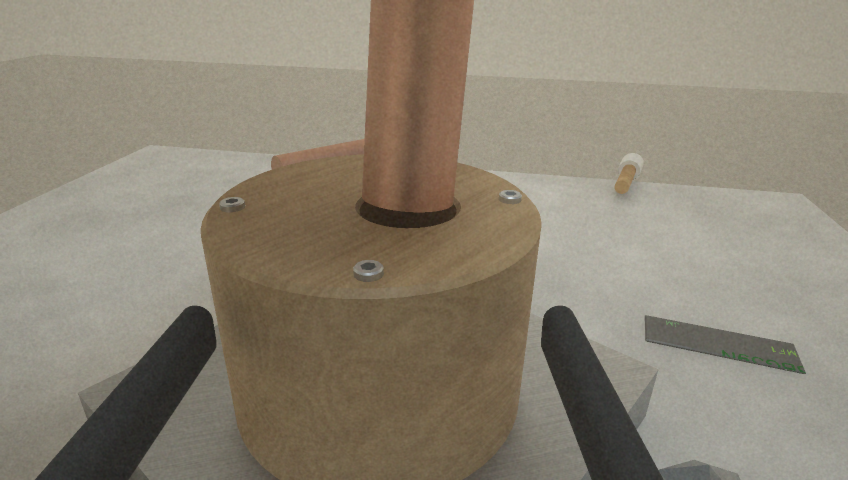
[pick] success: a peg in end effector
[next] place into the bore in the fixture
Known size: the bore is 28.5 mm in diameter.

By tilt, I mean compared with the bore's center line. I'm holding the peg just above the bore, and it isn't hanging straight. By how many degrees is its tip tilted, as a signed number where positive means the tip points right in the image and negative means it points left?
-4°
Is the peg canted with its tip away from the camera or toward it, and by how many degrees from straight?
Tip toward the camera, 7°
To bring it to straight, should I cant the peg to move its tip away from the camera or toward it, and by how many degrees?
Tip away from the camera, 7°
